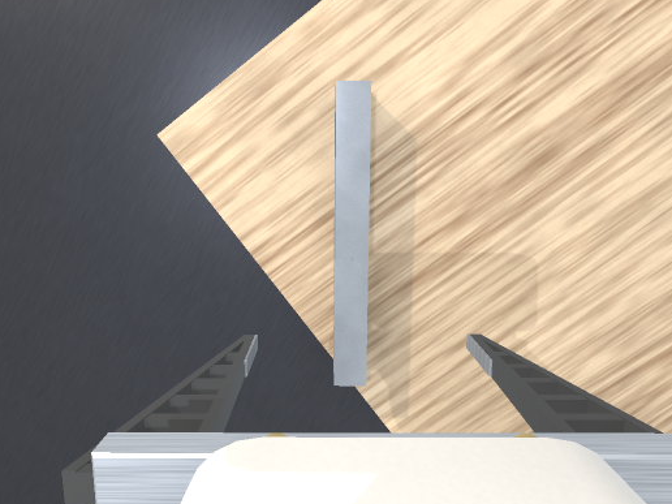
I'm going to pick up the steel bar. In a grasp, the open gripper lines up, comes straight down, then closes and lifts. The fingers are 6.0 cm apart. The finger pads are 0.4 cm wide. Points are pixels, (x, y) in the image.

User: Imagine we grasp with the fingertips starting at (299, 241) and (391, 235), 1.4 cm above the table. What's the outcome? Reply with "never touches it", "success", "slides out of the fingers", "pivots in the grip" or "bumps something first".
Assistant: success
